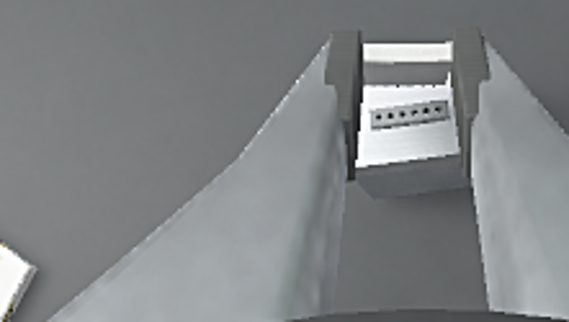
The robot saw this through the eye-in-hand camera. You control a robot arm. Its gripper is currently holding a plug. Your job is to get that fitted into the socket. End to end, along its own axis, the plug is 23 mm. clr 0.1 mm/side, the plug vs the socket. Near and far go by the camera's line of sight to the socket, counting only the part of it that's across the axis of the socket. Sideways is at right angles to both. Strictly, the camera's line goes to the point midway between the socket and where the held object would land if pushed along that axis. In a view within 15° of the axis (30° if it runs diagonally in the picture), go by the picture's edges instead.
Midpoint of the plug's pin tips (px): (403, 85)
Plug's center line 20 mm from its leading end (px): (407, 57)
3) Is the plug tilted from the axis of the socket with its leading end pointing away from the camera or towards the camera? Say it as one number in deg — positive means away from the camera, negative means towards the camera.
+7
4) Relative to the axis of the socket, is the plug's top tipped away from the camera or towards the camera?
Towards
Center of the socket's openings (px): (408, 113)
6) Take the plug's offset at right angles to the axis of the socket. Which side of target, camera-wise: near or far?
Far.
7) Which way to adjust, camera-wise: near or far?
Near.
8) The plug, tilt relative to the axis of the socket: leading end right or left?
Left
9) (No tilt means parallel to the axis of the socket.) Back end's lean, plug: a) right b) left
a
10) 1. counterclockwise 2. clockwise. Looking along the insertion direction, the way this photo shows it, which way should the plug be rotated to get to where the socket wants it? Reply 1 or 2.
1
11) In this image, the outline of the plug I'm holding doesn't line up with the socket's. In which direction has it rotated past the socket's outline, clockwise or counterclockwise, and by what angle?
Clockwise, 5°.
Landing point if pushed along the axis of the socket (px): (406, 92)
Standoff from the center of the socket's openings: 5.3 mm
